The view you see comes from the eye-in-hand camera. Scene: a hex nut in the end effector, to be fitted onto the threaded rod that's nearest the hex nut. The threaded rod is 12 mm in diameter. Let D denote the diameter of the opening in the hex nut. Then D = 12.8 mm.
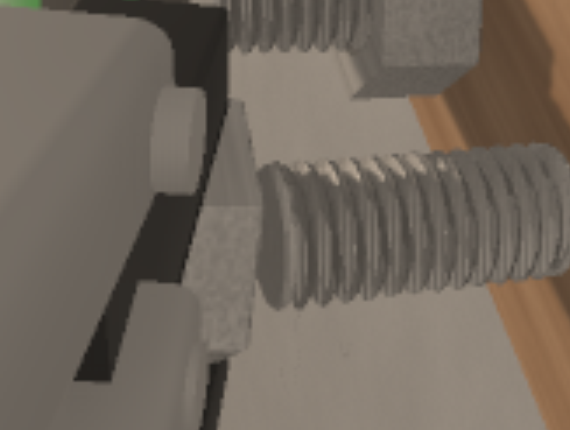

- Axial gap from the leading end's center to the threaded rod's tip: 2.3 mm
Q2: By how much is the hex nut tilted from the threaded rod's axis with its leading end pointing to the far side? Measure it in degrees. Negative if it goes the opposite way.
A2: +1
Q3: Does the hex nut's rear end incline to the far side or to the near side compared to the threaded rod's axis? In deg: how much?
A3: Near side, 1°
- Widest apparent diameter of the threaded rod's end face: 147 px
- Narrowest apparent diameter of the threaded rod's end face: 35 px
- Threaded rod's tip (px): (267, 237)
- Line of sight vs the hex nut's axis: 77°
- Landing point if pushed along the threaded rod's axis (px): (258, 231)
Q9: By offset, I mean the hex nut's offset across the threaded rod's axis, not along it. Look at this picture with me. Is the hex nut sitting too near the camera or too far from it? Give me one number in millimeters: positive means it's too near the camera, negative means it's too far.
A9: -2.6 mm
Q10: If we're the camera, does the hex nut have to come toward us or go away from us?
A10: toward us
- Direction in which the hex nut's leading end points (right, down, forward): [0.91, 0.05, 0.42]
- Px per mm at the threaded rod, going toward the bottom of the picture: 12.8
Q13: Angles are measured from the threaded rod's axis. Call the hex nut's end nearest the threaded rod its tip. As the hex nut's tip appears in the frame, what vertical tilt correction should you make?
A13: Tip tilted up
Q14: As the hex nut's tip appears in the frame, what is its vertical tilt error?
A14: Tip tilted down
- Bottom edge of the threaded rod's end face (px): (273, 310)
